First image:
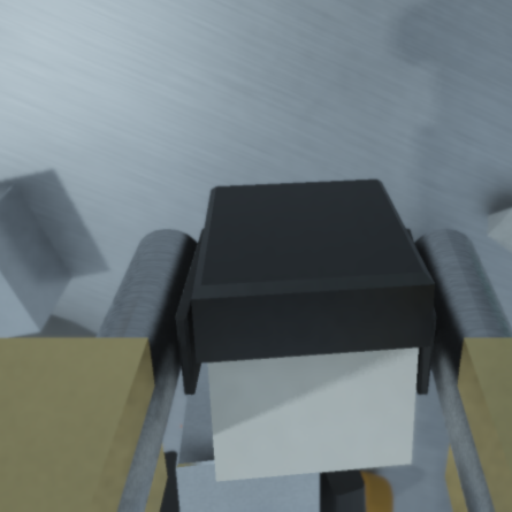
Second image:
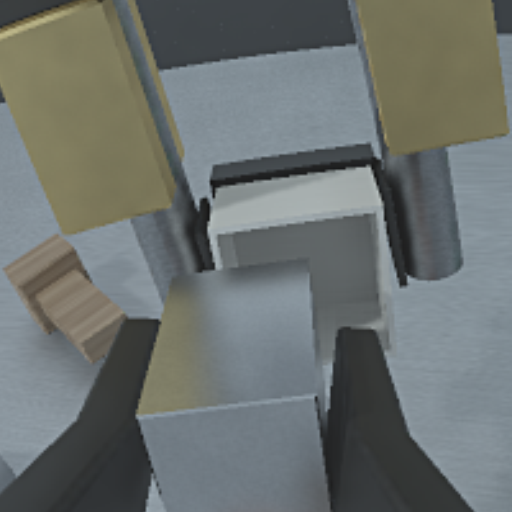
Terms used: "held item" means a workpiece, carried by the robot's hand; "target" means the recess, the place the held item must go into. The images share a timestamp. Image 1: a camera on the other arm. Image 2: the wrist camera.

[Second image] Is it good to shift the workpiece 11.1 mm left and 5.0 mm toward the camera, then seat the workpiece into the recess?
Not yet. That move goes the wrong way. Shift the workpiece 11.1 mm right and 5.0 mm toward the camera. Then guide it straight in.
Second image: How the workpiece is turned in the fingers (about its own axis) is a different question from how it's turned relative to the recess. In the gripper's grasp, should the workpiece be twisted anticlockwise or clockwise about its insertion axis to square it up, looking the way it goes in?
Clockwise
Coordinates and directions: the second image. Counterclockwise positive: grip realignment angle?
-11°
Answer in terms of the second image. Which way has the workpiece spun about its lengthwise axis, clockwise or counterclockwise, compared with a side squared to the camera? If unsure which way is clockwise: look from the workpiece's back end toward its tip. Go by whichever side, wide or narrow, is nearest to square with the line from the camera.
Counterclockwise
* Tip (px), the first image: (248, 401)
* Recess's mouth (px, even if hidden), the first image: (306, 394)
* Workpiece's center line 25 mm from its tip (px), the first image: (252, 492)
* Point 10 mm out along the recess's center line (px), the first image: (306, 433)
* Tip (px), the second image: (250, 325)
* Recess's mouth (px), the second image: (306, 294)
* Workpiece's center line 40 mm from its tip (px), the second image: (242, 450)
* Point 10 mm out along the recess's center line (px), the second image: (308, 318)
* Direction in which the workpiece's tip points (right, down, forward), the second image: [0.00, -0.60, 0.80]
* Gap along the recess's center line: 3.8 mm
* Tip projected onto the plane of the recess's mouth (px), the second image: (251, 316)
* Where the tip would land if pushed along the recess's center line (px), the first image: (247, 386)
